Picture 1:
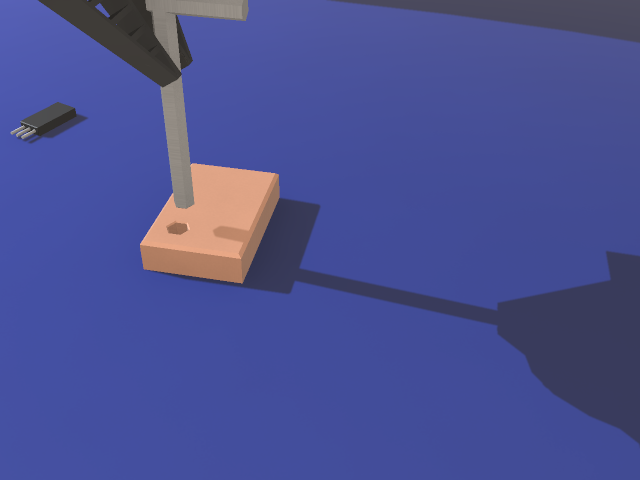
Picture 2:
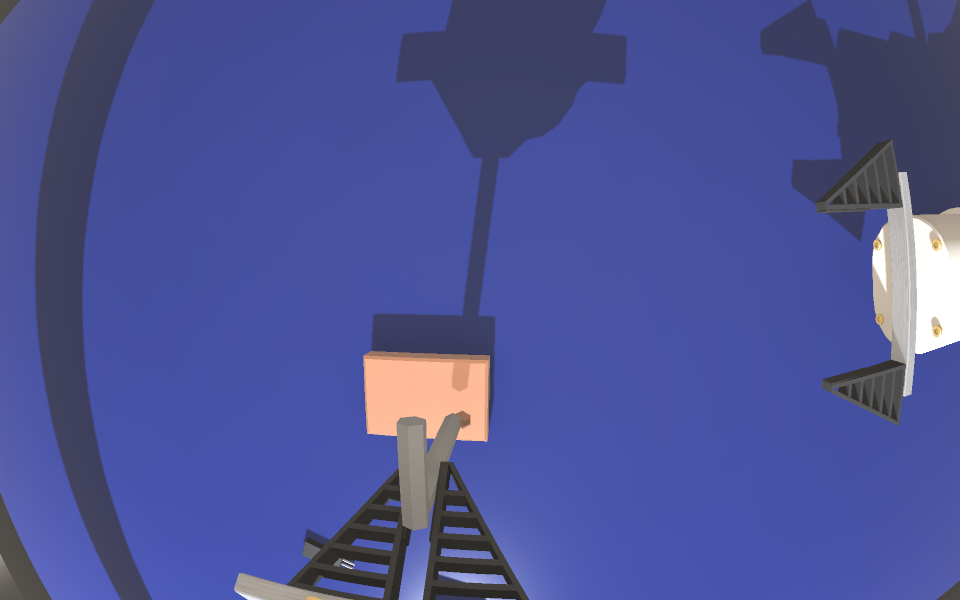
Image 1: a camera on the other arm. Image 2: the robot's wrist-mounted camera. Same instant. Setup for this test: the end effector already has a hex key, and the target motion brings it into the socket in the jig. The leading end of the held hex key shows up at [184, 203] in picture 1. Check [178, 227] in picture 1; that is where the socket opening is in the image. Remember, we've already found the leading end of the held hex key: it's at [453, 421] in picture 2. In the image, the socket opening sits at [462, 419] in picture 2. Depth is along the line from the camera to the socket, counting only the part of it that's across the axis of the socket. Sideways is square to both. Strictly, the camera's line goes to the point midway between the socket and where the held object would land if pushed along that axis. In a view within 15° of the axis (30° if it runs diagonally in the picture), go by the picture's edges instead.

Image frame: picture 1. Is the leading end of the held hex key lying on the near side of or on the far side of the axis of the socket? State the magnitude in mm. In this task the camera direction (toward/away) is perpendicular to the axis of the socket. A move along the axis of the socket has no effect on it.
2 mm to the far side
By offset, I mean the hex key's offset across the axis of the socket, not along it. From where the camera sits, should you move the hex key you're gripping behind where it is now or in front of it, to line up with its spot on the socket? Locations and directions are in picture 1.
In front
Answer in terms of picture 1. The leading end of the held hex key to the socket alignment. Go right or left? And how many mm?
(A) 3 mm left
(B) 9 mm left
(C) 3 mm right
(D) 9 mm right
A
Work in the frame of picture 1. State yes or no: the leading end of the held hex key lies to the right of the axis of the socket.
yes
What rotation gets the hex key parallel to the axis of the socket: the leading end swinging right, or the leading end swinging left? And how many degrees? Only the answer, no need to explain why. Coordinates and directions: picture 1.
0°
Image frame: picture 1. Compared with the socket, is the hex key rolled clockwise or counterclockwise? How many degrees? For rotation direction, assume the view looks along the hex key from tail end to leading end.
0°
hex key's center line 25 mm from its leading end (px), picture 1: [177, 142]
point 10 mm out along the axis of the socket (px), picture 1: [175, 204]
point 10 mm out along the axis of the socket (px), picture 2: [459, 427]
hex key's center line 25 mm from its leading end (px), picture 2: [443, 443]
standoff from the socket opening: 9 mm
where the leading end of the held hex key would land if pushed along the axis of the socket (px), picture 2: [456, 414]
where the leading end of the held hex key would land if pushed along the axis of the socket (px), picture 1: [186, 224]
